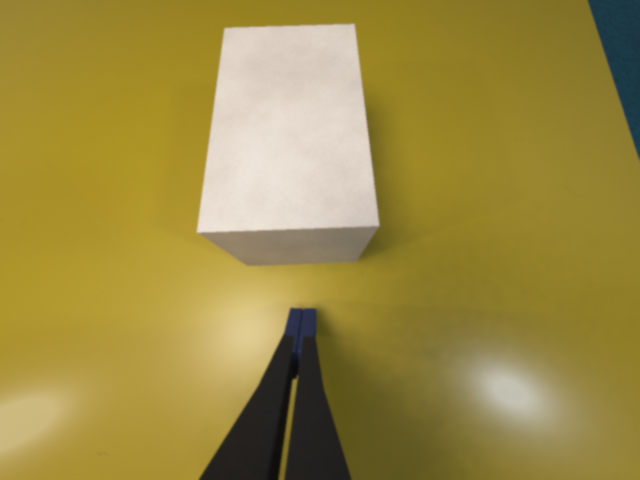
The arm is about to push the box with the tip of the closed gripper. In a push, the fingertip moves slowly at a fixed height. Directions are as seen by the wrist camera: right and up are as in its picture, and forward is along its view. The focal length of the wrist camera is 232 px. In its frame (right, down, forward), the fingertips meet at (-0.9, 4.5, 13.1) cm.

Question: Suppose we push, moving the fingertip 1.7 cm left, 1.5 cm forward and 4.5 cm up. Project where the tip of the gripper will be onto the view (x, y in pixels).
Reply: (278, 239)

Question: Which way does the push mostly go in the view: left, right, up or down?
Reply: up

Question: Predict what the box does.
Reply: It slides, and turns clockwise by about 10° (seen from above).

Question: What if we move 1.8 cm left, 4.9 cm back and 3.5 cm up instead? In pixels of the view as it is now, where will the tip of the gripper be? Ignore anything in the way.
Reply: (241, 268)

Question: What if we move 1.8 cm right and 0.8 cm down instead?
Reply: (334, 334)

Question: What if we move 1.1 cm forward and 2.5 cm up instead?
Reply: (304, 272)
